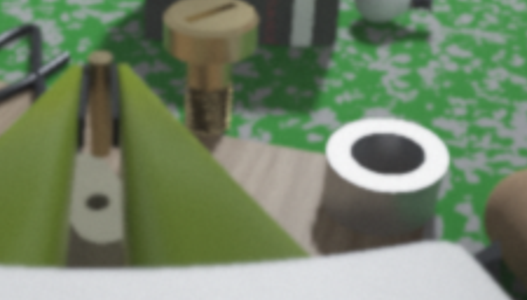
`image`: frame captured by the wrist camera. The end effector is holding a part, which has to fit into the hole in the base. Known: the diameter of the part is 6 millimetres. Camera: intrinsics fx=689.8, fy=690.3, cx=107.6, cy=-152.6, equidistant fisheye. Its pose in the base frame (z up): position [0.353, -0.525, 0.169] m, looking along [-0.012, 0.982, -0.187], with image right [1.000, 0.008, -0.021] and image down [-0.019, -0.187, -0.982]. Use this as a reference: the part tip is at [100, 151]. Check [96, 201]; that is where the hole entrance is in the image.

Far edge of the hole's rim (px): [96, 194]
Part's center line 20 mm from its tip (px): [100, 97]
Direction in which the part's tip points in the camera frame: [0.00, 0.96, 0.29]
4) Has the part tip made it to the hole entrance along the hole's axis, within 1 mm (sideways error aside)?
No
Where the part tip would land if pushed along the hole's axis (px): [102, 202]
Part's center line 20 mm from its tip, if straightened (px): [98, 93]
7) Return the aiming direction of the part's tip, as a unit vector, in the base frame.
[-0.02, 0.10, -0.99]
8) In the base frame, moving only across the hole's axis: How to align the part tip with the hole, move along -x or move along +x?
-x
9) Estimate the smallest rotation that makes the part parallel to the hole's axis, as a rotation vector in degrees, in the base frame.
[-6, -1, 0]
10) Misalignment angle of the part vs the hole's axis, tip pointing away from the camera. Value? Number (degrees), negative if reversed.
+6
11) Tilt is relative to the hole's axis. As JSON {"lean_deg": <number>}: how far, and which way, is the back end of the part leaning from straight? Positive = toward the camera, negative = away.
{"lean_deg": 6}
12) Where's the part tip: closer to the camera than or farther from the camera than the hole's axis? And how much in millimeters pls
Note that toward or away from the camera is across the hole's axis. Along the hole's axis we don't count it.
0.5 mm closer
